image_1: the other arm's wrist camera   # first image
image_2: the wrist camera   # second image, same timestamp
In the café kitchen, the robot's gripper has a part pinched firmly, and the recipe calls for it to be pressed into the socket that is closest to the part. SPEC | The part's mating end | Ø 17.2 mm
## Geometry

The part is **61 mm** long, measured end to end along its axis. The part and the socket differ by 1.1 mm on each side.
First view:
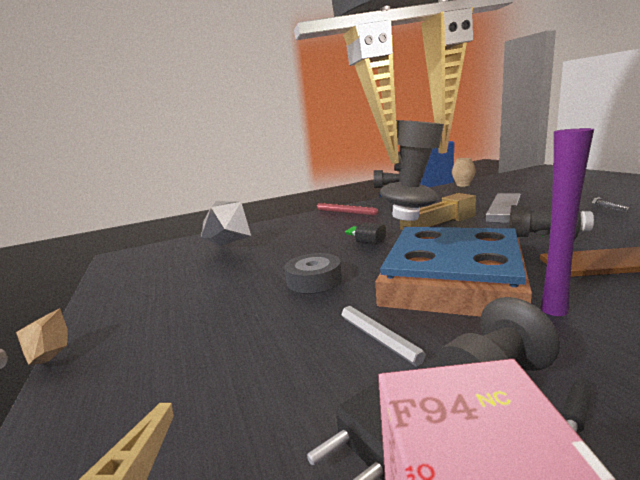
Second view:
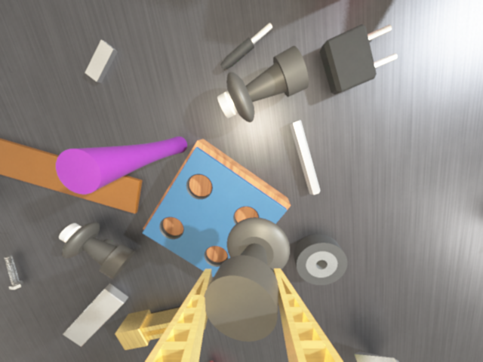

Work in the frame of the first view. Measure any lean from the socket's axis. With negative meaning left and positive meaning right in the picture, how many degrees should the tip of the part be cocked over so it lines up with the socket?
10°
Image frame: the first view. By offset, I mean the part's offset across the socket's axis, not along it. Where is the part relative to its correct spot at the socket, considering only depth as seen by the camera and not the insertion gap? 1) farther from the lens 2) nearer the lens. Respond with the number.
2
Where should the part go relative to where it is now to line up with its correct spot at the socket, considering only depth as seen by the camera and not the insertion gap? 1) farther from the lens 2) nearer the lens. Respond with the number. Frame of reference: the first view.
1
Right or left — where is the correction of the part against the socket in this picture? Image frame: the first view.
Right
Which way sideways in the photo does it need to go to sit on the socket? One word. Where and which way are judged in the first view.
right
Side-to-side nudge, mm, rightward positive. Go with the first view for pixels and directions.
8.8 mm
